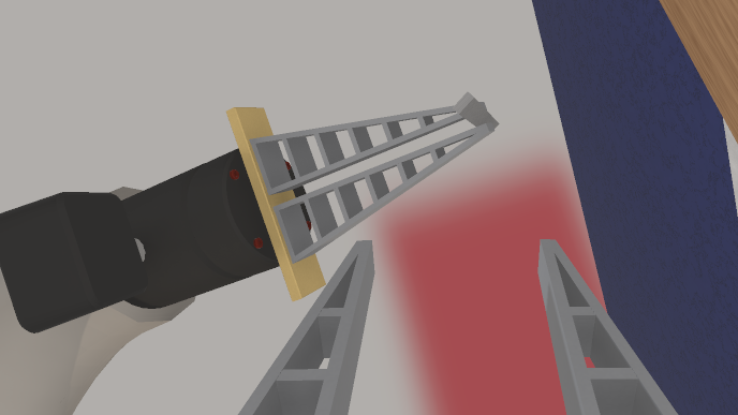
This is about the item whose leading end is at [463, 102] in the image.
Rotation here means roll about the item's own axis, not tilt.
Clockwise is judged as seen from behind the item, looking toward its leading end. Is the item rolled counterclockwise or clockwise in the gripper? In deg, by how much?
27° clockwise
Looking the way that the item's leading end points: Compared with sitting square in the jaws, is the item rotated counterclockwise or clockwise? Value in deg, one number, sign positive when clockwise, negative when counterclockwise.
27
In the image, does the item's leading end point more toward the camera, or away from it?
Toward
